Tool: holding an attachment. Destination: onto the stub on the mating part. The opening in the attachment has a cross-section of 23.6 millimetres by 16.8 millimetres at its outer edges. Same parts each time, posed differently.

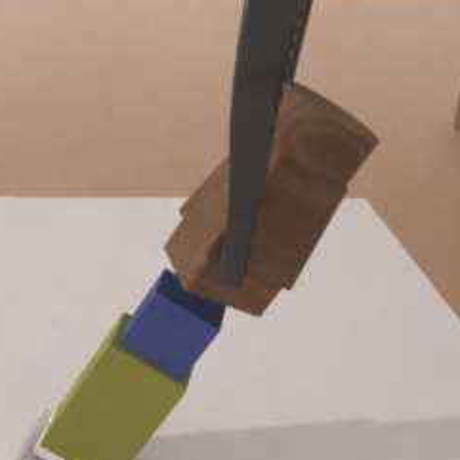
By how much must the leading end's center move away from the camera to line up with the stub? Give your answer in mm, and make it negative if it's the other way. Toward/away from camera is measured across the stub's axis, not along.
1.5

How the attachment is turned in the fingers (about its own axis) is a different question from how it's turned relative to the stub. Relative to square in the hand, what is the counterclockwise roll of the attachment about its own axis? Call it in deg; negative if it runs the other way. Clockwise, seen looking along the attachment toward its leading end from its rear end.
27
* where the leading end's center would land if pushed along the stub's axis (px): [195, 304]

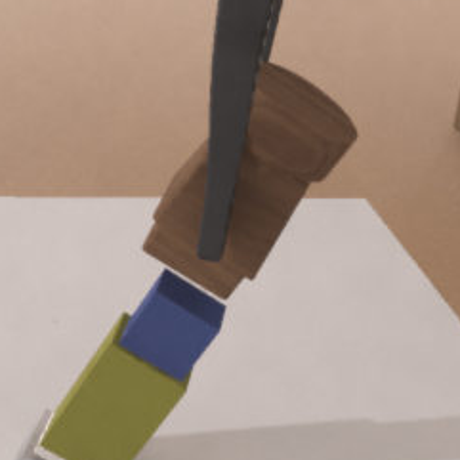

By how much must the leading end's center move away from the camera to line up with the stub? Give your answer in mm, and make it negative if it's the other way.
-1.3

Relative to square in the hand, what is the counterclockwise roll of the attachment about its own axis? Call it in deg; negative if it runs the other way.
0
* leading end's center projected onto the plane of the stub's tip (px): [173, 282]

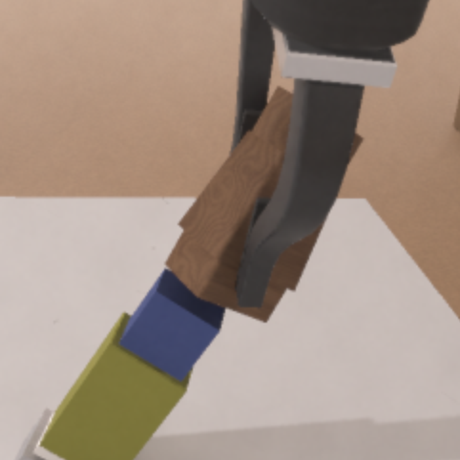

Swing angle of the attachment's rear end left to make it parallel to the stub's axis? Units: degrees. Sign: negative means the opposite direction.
-6

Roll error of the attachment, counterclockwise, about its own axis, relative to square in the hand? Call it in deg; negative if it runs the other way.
11
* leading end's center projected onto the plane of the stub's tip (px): [205, 307]

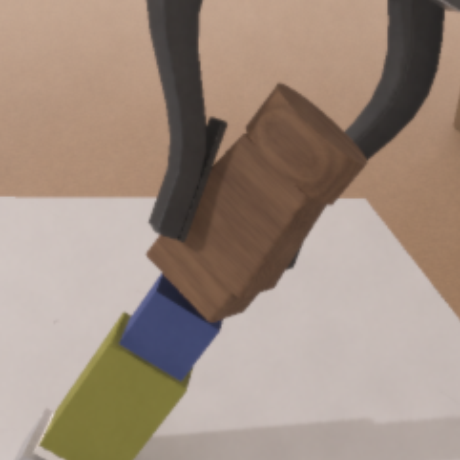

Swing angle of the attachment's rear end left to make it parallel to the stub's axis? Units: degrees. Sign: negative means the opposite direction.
2

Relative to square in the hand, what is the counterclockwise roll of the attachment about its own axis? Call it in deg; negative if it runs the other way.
31
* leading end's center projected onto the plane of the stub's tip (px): [186, 295]

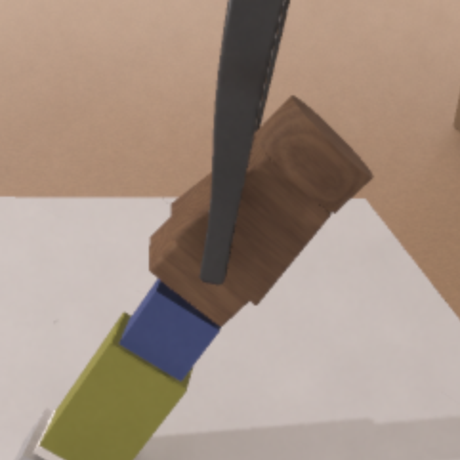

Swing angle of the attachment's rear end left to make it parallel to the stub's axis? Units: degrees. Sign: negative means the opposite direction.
9

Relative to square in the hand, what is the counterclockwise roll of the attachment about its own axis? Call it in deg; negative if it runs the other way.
8
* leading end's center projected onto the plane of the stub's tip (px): [178, 291]

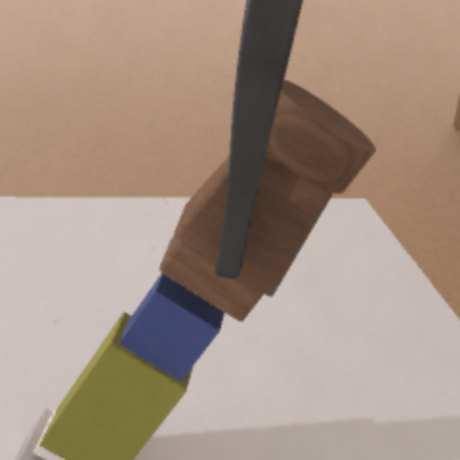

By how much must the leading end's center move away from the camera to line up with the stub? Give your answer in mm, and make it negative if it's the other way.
0.0

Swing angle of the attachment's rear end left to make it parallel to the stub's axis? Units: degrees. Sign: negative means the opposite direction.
0

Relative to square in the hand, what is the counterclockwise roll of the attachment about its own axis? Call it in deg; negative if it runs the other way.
0
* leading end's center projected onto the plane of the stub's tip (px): [192, 298]

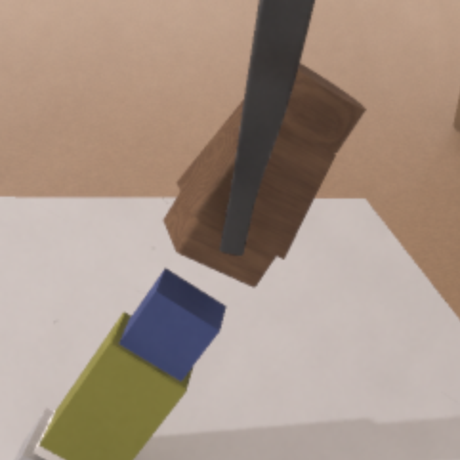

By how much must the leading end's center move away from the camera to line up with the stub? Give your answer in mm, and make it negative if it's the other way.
-10.1

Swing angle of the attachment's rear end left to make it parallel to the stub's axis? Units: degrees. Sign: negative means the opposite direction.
-3

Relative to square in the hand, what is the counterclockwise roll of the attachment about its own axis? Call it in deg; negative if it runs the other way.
13
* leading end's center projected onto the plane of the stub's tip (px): [190, 279]

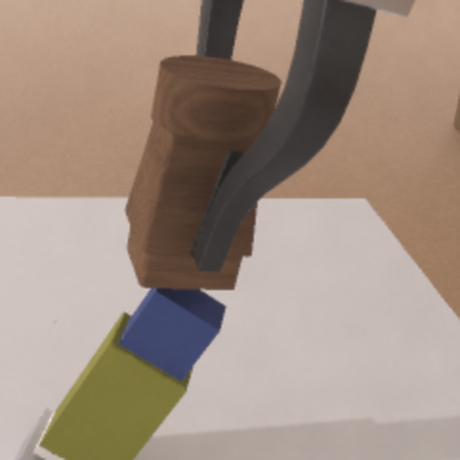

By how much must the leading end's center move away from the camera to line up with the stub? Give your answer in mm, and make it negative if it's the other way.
-0.2

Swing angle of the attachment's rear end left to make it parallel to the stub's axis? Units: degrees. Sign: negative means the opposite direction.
-20

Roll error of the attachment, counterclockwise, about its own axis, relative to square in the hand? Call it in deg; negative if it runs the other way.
2
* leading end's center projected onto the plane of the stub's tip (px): [170, 282]
